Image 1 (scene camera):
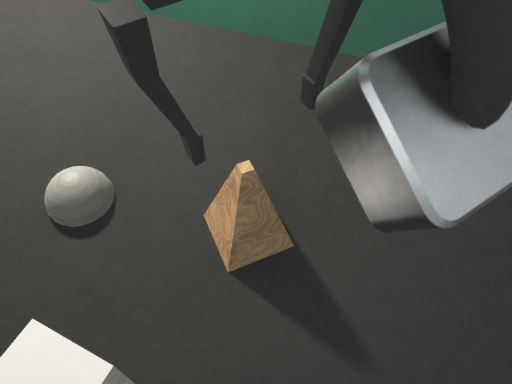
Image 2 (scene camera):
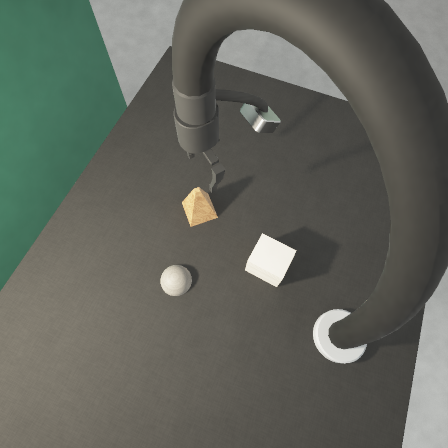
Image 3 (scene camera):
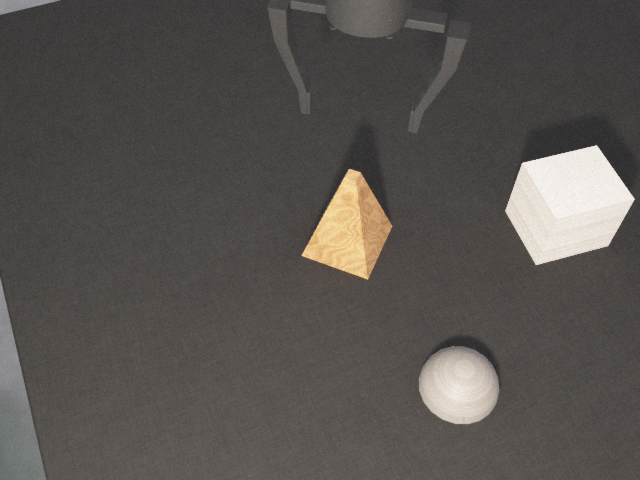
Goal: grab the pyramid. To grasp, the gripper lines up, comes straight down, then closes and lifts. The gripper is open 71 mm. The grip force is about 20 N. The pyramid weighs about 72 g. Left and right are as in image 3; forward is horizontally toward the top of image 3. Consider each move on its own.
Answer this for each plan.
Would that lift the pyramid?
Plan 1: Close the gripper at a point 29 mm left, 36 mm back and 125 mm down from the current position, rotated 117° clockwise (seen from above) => No.
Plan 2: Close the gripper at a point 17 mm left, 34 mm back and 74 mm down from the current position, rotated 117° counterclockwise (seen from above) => No.
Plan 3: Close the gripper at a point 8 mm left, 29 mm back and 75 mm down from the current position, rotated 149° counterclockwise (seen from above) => No.
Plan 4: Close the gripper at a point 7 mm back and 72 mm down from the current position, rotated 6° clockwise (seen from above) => Yes.
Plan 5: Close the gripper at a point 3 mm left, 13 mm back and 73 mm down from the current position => Yes.
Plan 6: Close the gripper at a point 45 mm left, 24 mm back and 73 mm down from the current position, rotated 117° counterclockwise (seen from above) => No.
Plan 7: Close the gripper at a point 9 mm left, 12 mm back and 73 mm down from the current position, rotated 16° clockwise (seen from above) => Yes.
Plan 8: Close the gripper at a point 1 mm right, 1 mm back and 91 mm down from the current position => Yes.
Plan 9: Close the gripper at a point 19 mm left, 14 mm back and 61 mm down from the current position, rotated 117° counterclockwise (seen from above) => No.
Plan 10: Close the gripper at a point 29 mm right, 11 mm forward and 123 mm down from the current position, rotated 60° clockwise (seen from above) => No.
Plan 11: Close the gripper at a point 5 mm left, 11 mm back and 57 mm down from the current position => Yes.
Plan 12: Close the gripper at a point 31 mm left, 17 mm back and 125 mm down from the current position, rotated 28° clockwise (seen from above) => No.
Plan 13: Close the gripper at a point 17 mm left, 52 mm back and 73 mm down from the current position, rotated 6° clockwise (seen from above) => No.
